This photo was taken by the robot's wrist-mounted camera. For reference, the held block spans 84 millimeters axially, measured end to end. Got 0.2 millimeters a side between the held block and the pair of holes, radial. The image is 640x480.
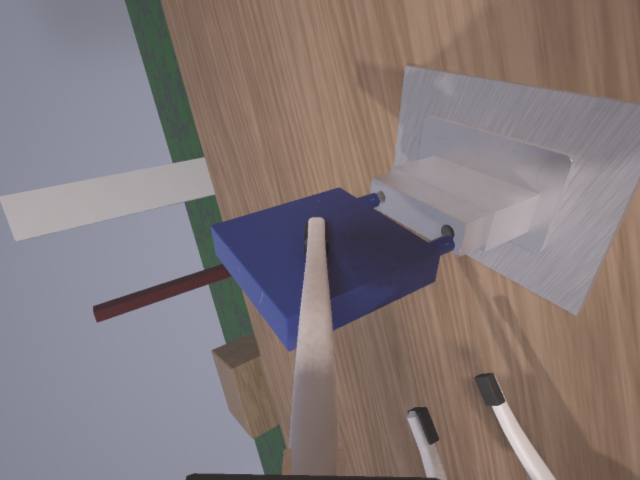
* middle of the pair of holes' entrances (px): (411, 213)
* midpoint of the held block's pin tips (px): (409, 219)
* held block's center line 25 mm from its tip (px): (366, 234)
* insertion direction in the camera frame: [0.84, -0.28, 0.46]
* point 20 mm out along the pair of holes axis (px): (382, 223)
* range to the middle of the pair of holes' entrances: 21.7 cm
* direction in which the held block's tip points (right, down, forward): [0.85, -0.30, 0.43]
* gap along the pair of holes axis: 0.017 m
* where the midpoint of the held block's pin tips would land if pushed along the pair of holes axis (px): (434, 210)
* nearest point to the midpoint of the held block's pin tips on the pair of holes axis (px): (386, 222)

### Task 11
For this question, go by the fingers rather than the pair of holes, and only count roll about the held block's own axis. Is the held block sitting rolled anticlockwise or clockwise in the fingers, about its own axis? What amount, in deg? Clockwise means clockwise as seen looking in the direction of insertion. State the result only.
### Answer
clockwise, 1°

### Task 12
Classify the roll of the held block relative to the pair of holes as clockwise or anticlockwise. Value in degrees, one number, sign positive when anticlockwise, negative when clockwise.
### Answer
-1

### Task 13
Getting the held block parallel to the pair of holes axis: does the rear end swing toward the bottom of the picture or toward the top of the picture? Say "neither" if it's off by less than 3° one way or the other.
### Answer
neither

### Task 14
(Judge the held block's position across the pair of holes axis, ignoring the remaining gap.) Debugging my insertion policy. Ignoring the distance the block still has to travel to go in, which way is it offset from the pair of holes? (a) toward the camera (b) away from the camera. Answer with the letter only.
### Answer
a

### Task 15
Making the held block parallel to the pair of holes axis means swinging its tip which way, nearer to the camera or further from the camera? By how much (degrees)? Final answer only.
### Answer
further, 2°
